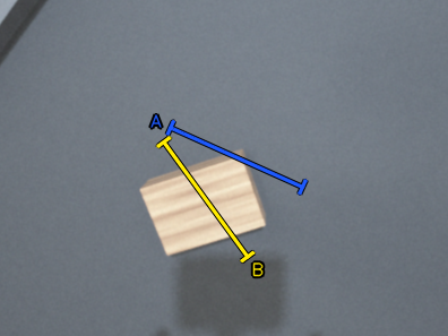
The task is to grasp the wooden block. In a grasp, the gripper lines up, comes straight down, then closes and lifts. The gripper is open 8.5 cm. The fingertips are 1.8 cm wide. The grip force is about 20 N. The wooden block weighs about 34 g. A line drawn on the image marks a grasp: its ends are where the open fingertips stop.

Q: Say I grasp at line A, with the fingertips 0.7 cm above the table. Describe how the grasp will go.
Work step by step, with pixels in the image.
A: Open fingertips: (170, 127) and (302, 187)
Way in: clear.
The fingers overlap it by 1.5 cm from their tips.
They meet a corner or a slope.
That's too steep for friction to hold.
Answer: It slips out as the fingers close.
